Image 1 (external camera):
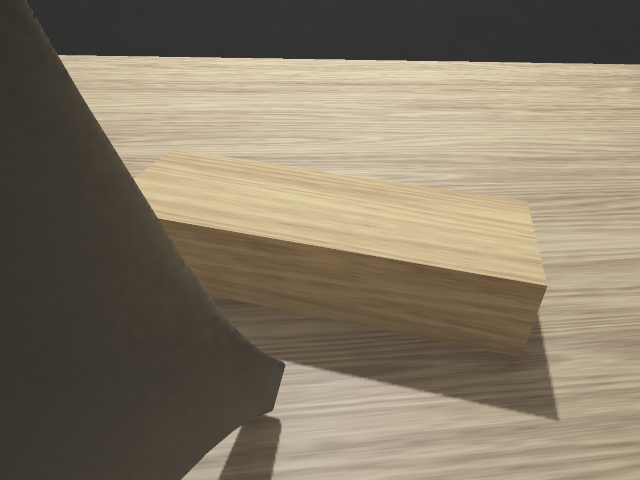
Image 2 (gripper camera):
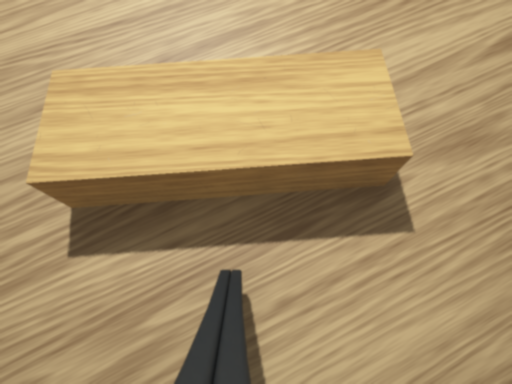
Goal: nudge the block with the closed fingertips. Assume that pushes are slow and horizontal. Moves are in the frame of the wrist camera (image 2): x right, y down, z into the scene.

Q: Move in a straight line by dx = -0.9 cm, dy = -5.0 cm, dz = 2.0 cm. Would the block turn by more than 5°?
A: Yes
